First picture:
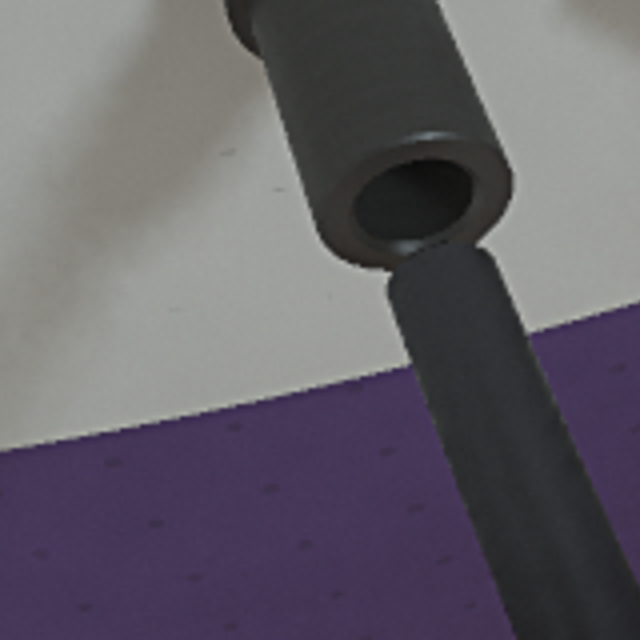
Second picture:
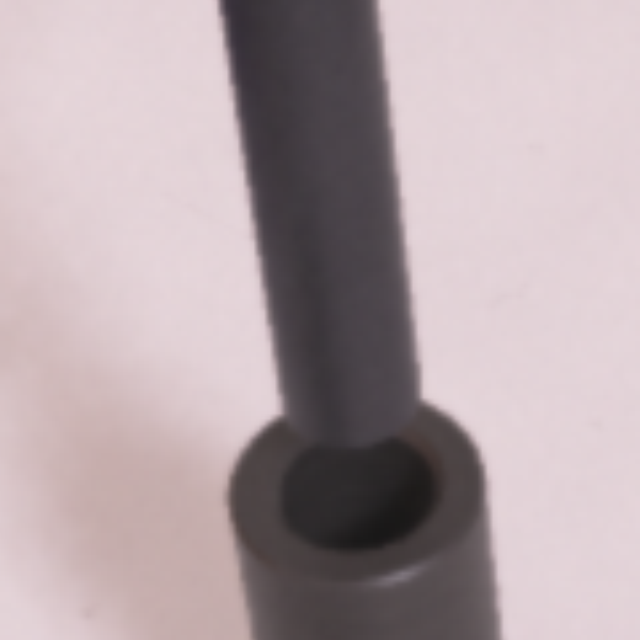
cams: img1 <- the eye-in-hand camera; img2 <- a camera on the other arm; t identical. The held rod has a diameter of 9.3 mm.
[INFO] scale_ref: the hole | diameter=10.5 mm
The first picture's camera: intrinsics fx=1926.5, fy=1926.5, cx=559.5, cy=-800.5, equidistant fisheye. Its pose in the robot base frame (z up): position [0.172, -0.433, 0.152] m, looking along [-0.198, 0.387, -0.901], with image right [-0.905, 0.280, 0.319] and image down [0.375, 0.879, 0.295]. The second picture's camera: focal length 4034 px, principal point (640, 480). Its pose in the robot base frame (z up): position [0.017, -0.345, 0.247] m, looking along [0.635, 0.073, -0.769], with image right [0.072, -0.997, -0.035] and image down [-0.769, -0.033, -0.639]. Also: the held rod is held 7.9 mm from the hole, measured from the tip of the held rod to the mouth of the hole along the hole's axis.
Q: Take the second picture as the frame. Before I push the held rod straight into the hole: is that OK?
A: Yes. It's lined up and straight, so push it straight in.
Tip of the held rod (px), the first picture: (438, 271)
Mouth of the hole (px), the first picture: (417, 207)
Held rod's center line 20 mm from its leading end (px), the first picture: (513, 458)
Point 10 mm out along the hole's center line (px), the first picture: (450, 291)
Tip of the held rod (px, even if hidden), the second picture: (352, 404)
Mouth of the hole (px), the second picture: (356, 483)
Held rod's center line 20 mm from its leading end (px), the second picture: (323, 190)
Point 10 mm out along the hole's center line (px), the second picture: (342, 385)
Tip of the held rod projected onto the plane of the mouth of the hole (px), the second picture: (363, 481)
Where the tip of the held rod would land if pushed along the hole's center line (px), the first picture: (412, 205)
